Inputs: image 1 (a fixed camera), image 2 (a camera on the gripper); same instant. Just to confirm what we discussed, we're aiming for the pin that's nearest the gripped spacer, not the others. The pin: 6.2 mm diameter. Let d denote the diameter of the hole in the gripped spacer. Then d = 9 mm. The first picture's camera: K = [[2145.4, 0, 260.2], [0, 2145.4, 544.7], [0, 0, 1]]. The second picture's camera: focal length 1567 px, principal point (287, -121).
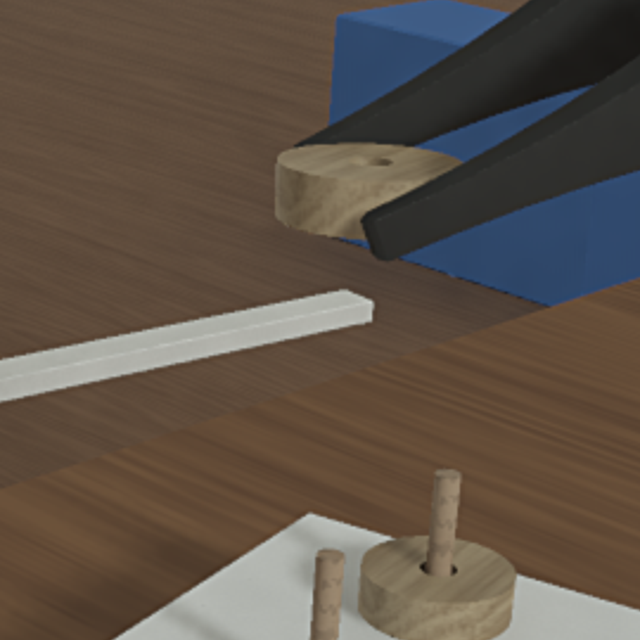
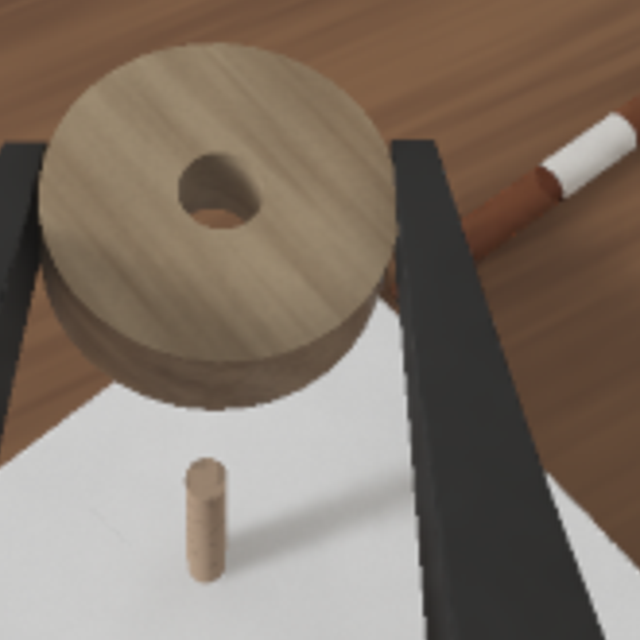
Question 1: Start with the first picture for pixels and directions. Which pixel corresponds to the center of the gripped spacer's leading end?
(367, 219)

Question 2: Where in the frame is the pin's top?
(330, 554)

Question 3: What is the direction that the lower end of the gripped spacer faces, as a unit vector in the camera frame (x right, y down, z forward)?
[-0.03, 0.93, 0.37]

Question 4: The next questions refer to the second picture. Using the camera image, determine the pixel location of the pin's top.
(206, 478)

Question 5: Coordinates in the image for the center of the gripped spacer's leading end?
(213, 245)

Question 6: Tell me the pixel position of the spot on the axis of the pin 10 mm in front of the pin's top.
(206, 451)

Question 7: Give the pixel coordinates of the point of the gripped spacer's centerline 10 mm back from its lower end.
(220, 197)

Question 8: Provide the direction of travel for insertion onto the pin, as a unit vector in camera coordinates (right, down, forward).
[-0.04, 0.67, 0.74]

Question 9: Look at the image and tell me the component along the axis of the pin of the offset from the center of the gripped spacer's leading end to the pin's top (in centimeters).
7.32 cm

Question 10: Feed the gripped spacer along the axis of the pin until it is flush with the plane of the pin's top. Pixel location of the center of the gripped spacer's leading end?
(211, 498)

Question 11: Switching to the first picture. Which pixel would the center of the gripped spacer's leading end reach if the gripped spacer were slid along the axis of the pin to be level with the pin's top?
(341, 551)

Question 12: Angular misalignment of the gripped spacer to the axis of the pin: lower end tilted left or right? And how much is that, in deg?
right, 2°

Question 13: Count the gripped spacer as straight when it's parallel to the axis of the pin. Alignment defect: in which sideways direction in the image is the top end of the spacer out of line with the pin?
Left

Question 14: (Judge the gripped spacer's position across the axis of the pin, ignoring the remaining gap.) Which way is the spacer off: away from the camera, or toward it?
away

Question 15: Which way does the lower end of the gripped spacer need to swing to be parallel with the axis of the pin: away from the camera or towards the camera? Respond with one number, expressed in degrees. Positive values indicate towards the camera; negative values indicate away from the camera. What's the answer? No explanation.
-3

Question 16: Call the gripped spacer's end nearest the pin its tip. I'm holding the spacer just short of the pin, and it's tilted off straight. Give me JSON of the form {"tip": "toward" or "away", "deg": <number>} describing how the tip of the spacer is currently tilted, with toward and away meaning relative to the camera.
{"tip": "toward", "deg": 3}

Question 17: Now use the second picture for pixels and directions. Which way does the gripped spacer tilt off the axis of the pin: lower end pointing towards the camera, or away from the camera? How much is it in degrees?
0°

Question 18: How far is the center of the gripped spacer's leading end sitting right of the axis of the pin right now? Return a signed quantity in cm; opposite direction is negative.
+0.08

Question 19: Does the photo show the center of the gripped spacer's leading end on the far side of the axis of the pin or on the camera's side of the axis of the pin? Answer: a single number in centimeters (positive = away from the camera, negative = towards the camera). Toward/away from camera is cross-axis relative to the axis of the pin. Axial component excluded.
-0.28
